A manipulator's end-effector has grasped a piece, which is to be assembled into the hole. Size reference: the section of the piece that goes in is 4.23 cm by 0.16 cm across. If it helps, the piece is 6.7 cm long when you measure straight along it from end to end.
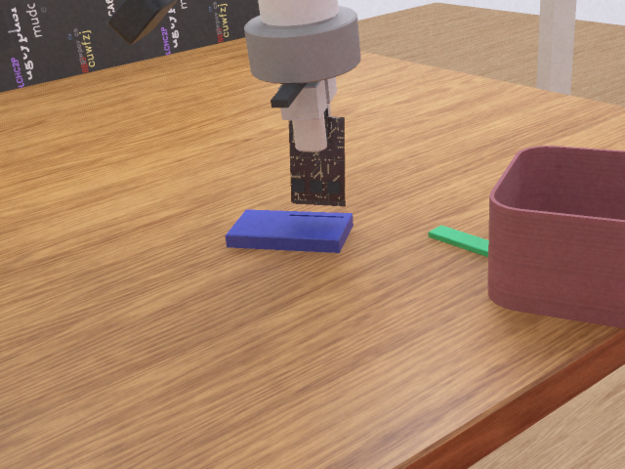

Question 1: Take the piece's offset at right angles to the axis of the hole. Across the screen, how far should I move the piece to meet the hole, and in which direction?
2.2 mm to the left

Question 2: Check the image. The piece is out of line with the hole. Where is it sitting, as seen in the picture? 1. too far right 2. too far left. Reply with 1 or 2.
1

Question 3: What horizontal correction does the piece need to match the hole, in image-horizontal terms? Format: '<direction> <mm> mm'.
left 2.2 mm

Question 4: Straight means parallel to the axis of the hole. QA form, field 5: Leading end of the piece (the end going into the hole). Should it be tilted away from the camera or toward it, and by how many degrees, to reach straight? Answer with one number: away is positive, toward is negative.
7°

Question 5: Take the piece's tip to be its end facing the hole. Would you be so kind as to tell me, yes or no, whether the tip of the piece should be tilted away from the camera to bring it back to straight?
Yes

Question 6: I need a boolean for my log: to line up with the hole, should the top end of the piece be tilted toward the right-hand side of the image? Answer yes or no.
no

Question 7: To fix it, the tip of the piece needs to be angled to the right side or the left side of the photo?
It needs to be angled to the right side.

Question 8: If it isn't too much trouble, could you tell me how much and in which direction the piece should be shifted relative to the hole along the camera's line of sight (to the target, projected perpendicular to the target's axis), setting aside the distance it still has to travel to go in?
4.1 mm away from the camera
